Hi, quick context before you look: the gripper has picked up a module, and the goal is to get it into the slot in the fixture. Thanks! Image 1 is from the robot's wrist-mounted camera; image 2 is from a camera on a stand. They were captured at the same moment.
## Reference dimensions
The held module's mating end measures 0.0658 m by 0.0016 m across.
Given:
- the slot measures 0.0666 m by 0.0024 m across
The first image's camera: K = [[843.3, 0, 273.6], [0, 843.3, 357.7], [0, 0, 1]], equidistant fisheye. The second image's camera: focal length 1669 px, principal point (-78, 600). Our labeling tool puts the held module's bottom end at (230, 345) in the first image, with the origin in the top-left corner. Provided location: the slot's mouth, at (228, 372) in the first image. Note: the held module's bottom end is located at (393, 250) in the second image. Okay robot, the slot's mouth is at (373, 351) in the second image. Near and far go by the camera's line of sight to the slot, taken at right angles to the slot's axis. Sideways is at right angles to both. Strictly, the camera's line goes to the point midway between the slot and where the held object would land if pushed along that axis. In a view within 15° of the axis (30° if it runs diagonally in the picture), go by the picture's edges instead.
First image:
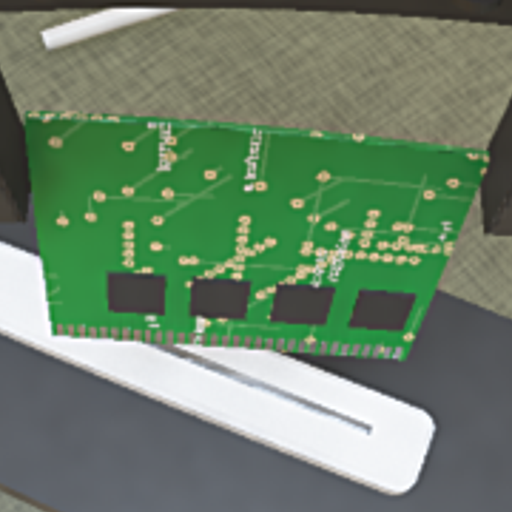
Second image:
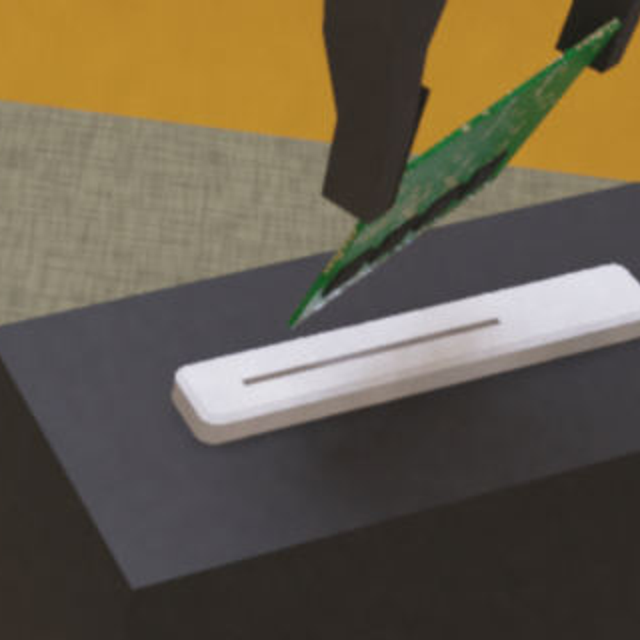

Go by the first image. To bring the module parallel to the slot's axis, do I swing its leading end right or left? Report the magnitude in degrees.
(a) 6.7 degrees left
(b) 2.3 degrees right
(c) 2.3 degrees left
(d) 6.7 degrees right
d
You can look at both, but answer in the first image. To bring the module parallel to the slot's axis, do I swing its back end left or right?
Left
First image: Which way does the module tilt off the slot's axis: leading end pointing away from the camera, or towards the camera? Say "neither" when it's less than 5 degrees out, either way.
Towards
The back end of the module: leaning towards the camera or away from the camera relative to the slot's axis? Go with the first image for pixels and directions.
Away
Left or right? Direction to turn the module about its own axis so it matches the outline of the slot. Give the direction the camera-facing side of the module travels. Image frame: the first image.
Left
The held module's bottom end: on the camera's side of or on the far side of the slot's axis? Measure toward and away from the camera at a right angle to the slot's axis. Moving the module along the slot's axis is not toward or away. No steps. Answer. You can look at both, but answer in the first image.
Camera's side
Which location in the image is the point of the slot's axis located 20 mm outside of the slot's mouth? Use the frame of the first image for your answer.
(226, 343)
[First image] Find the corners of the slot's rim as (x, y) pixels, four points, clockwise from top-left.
(95, 313), (371, 424), (368, 434), (91, 322)
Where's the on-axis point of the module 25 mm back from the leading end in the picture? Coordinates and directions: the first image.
(243, 254)
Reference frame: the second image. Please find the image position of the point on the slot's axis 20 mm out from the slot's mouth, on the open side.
(397, 282)
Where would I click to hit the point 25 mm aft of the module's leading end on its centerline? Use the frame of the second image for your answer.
(446, 180)
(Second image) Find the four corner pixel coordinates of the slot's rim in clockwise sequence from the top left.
(242, 379), (494, 317), (500, 324), (246, 386)
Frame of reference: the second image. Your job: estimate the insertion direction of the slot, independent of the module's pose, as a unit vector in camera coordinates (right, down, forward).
[-0.04, 0.62, 0.78]
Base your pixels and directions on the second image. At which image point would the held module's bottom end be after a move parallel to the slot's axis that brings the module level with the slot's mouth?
(361, 346)
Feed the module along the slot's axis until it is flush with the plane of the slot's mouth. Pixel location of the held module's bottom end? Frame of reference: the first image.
(232, 385)
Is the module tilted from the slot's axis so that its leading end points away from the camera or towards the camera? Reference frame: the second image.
Away
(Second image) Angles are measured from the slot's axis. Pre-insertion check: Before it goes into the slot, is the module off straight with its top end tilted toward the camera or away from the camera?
Its top end is tilted 12.7° toward the camera.
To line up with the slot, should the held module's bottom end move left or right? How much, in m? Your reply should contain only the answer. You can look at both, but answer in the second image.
0.0030 m right
